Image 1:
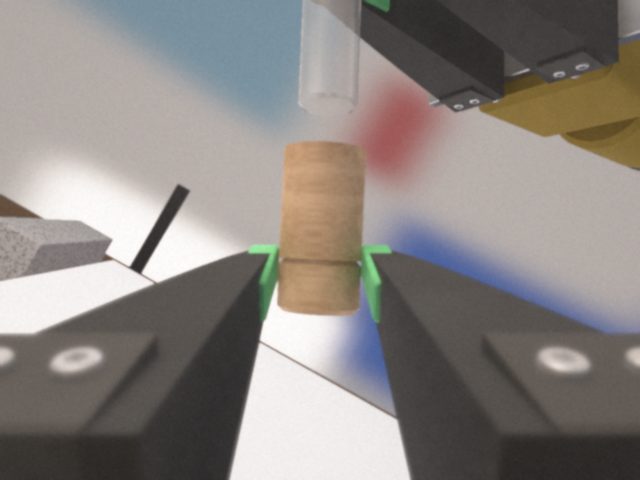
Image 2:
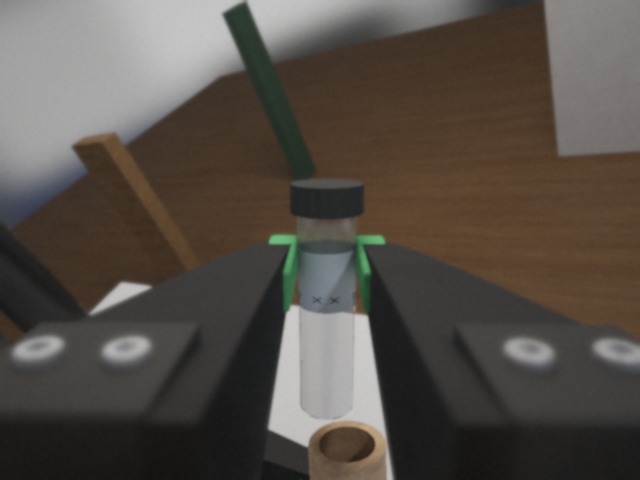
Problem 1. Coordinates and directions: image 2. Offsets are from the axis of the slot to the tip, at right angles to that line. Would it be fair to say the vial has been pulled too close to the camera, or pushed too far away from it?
pushed
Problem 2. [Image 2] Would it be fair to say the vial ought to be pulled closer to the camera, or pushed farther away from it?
pulled
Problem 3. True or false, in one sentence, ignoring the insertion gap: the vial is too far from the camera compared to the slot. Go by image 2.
True, it is too far from the camera.
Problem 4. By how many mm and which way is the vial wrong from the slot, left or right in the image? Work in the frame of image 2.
5.7 mm left
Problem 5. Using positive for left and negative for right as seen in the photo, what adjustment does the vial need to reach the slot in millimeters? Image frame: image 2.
-5.7 mm
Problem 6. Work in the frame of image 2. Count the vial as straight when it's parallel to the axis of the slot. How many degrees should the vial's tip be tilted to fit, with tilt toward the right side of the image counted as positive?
3°
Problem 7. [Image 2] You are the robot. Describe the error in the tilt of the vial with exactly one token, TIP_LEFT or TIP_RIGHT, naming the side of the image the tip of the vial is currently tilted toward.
TIP_LEFT
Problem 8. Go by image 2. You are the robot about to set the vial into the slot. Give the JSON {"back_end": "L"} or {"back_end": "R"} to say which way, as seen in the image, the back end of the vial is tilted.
{"back_end": "R"}
